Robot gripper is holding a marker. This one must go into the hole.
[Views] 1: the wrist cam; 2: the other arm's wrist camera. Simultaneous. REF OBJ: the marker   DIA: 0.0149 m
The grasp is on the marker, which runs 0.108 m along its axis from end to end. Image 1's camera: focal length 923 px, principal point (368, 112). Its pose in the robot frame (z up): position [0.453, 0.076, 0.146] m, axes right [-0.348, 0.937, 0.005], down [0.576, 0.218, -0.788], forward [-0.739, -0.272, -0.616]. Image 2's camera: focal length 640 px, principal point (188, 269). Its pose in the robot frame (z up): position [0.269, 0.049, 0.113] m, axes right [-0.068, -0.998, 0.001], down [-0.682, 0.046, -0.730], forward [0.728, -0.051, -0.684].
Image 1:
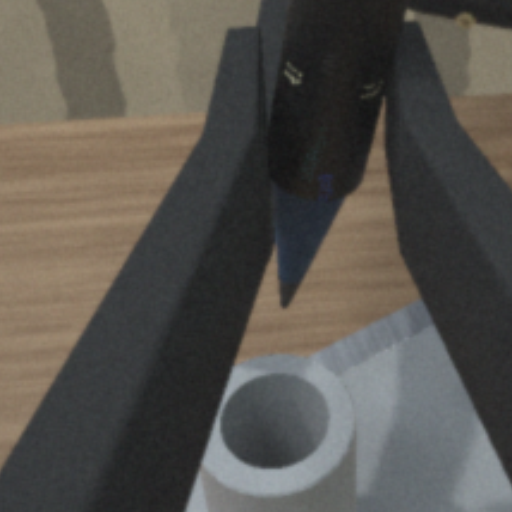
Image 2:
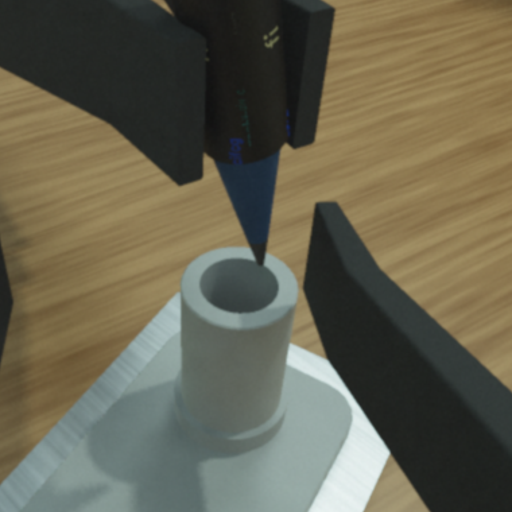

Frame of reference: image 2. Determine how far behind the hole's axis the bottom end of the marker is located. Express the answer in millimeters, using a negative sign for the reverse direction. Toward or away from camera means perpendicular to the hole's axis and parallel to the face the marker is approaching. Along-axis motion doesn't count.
-10.0
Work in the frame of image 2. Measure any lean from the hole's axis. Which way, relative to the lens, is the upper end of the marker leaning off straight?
Toward the lens
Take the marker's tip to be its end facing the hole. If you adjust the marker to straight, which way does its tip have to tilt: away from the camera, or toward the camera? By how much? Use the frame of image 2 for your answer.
Toward the camera, 6 degrees
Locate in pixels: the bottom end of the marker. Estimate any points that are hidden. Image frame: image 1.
(284, 304)
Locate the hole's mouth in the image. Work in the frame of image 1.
(274, 419)
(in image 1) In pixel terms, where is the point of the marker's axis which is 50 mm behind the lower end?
(335, 62)
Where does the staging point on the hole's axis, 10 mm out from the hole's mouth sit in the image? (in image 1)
(271, 382)
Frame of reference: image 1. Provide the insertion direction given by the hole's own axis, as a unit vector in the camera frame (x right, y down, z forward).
[0.00, 0.79, 0.62]
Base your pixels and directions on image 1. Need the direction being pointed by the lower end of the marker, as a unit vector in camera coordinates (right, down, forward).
[-0.19, 0.77, 0.61]
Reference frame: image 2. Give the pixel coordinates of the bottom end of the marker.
(260, 263)
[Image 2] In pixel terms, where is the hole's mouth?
(239, 284)
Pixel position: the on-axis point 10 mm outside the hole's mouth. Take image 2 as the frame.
(241, 252)
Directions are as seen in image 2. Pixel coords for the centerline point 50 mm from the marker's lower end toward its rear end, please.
(230, 31)
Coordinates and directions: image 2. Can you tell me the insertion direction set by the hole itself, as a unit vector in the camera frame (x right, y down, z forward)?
[0.00, 0.73, 0.68]
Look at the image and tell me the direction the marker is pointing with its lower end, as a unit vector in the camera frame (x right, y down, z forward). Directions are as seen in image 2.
[0.17, 0.67, 0.73]
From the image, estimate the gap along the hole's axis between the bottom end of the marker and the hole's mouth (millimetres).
16.3 mm
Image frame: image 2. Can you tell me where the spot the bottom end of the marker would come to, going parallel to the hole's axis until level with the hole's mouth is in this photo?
(255, 318)
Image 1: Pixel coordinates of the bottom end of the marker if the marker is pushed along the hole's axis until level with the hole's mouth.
(289, 365)
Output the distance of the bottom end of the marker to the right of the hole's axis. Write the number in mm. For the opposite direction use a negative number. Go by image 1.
3.3
